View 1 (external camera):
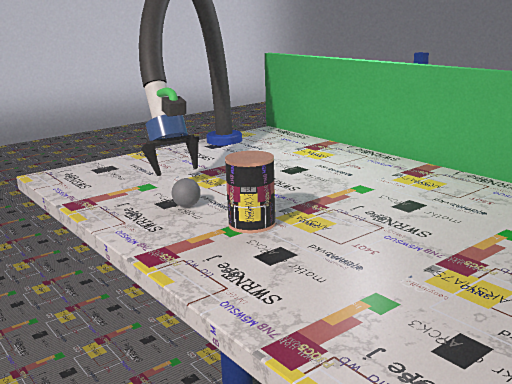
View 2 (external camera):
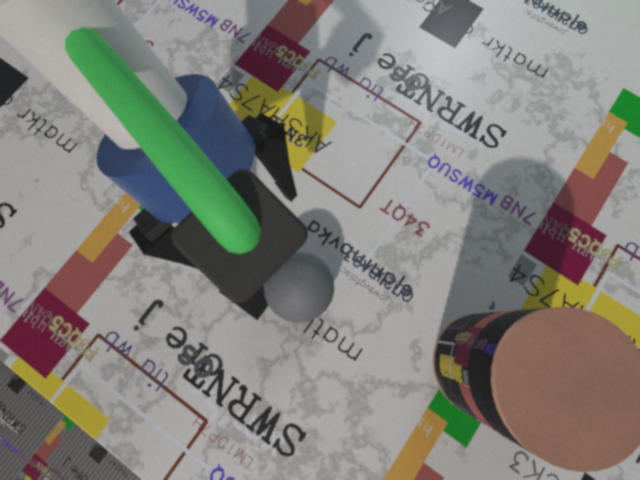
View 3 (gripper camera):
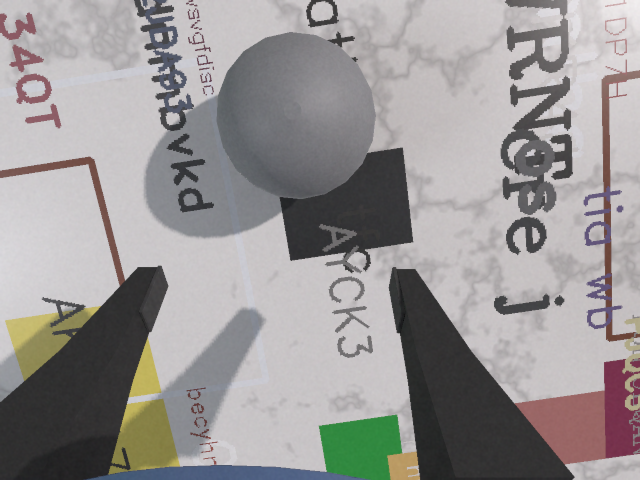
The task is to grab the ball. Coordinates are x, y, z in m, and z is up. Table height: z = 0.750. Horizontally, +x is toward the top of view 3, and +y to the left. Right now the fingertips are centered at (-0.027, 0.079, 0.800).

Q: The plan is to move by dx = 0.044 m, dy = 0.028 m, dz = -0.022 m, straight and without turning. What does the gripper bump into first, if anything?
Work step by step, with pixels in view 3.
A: Path of the gripper's tip: (278, 276) to (192, 120)
Height above the table: 0.050 m to 0.028 m
After 0.033 m, a finger hits the ball at (333, 173).
Answer: The ball
